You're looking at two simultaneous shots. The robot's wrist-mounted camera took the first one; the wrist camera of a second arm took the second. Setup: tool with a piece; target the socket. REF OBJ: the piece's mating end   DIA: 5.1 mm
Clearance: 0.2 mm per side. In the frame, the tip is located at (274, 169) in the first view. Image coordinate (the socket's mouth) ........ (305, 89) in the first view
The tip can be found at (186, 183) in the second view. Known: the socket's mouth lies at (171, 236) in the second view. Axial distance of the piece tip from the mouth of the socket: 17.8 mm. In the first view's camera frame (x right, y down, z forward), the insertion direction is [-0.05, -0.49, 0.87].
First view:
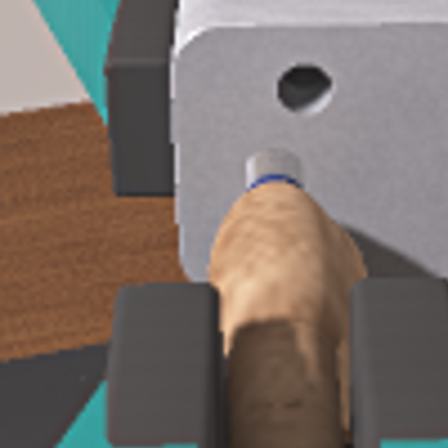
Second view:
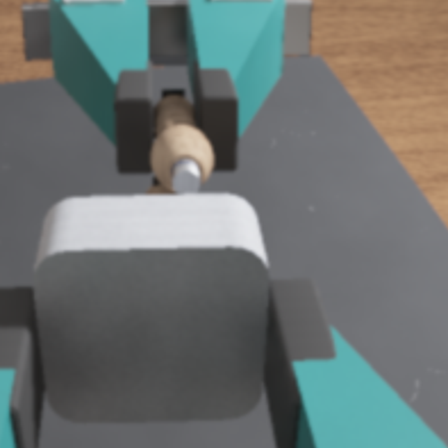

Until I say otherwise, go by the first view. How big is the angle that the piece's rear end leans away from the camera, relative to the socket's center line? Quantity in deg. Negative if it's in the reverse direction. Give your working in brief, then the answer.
Tip at (274, 169)
30 mm back along its center line: (284, 401)
If it were straight, that would be at (276, 356)
The difference has a component of 47.1 px further from the camera
At about 10.89 px/mm, that's 47.1 / 10.89 = 4.3 mm
Its rear end leans asin(4.3 / 30) = 8° that way, so its tip points nearer to the camera
=> 8

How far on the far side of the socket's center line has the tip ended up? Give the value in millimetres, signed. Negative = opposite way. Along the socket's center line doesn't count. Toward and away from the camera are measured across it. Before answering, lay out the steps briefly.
The first view: tip at (274, 169), socket at (305, 89)
The second view: tip at (186, 183), socket at (171, 236)
Let g be the gap along the axis, d the offset away from the first view's camera, and s the offset to the right in the first view
s ≈ -3.1 mm
In the first view it looks 7.0 mm out along the axis: 0.42 g + 0.91 d + 0.02 s = 7.0
In the second view it looks 9.0 mm out along the axis: 0.49 g - 0.87 d + 0.04 s = 9.0
Solving: g = 17.8 mm, d = -0.5 mm
=> -0.5

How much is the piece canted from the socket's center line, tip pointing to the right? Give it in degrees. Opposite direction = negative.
-1

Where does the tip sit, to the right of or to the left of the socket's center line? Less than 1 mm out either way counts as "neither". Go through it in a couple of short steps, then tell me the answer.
Tip at (274, 169), socket at (305, 89)
Gap along the axis ≈ 17.8 mm
Pushed straight in, it lands at (273, 86)
Its miss has a component of 31.5 px to the left
Scale that way ≈ 10.08 px/mm
Offset = 31.5 / 10.08 = 3.1 mm
=> left
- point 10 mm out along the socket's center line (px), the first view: (307, 134)
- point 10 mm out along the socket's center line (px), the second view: (169, 206)
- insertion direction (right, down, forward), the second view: [0.04, 0.51, -0.86]
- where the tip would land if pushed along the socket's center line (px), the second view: (191, 233)

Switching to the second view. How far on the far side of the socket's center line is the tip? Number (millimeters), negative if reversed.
-0.2
